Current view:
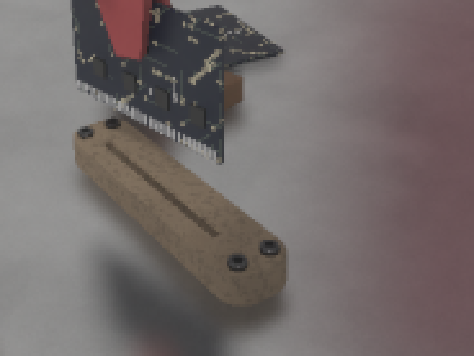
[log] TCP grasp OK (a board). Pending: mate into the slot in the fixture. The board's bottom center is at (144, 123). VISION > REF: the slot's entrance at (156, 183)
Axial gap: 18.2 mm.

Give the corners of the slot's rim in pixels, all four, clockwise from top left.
(103, 143), (109, 140), (220, 232), (212, 235)

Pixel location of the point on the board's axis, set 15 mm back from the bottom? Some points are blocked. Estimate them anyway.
(143, 79)

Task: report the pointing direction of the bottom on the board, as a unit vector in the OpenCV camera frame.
[0.04, 0.91, 0.42]

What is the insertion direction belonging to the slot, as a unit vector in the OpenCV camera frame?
[0.07, 0.93, 0.37]

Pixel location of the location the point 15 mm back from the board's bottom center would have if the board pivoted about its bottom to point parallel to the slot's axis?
(141, 78)

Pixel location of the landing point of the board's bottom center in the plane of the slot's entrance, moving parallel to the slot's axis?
(148, 174)

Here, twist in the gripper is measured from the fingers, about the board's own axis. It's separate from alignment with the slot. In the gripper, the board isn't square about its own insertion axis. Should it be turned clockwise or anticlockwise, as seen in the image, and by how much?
anticlockwise, 19°

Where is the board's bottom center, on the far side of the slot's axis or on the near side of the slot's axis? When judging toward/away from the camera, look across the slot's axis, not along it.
far side

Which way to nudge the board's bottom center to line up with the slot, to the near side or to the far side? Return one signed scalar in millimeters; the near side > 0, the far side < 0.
5.4

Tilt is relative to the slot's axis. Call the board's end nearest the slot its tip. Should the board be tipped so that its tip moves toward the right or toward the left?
Its tip should move toward the right.

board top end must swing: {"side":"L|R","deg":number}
{"side":"L","deg":2}

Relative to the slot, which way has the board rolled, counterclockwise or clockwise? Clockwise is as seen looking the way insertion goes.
counterclockwise

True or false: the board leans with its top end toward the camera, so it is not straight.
True
